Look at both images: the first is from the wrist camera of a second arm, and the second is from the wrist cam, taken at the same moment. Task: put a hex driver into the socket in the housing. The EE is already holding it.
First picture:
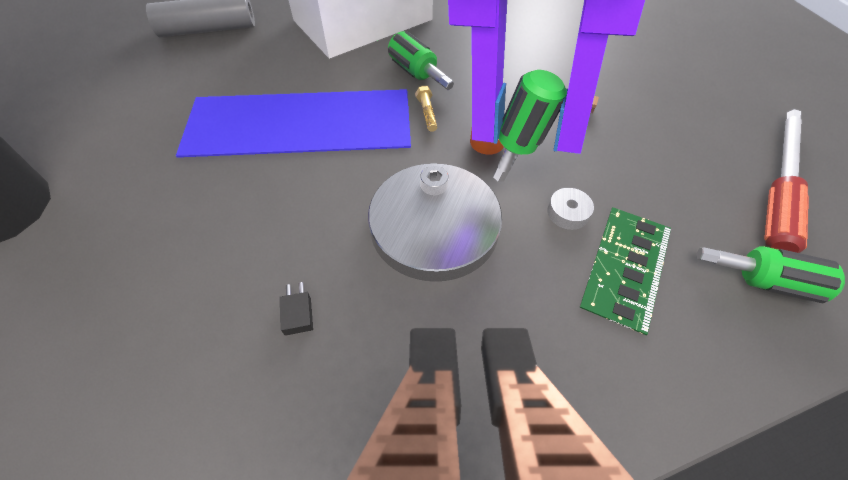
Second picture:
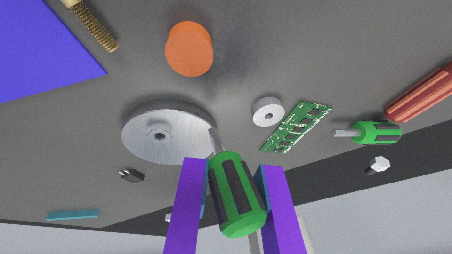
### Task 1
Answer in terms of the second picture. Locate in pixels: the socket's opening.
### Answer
(159, 136)
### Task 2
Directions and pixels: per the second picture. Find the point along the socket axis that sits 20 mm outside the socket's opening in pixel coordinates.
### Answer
(155, 157)
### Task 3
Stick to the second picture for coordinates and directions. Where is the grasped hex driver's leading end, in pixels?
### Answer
(212, 130)
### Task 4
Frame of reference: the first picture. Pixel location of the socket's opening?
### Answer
(434, 175)
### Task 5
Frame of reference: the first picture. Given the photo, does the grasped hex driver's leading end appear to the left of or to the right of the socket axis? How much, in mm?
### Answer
right, 43.8 mm
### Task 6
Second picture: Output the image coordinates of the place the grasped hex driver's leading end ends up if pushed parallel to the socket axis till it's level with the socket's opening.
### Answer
(211, 129)
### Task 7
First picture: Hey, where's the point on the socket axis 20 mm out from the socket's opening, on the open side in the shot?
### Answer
(435, 154)
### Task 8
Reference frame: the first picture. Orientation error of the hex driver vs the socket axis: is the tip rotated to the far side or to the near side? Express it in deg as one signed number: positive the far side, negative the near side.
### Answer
-5
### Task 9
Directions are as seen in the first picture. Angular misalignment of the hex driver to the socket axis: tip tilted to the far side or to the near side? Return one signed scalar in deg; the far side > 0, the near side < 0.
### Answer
-5
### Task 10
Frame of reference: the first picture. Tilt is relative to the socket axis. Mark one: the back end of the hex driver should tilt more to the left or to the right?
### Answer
left
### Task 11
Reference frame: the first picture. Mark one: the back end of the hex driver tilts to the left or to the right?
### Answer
right
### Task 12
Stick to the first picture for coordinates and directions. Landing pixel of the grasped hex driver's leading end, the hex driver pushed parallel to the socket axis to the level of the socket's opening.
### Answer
(498, 178)
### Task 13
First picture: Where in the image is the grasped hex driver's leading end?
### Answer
(499, 177)
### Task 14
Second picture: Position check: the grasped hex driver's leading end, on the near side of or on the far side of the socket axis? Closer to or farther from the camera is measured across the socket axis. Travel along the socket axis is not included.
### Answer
near side
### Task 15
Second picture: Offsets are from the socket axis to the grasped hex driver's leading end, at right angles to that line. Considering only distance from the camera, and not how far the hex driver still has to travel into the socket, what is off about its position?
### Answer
It is too close to the camera
